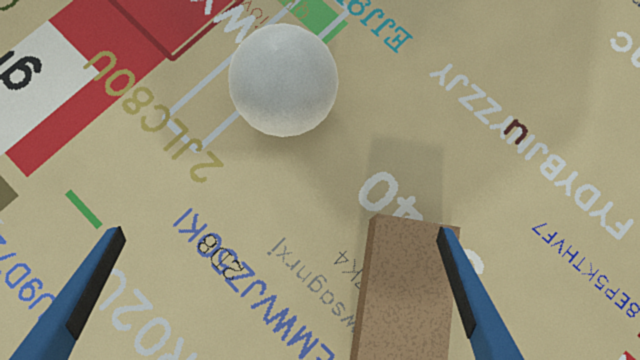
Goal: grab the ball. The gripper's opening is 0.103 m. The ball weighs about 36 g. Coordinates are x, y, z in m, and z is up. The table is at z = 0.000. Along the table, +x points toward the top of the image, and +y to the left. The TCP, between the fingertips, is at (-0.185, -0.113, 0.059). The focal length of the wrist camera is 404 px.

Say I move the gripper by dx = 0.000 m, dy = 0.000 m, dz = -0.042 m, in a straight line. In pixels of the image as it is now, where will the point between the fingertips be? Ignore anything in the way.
(289, 240)

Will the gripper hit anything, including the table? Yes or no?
Yes
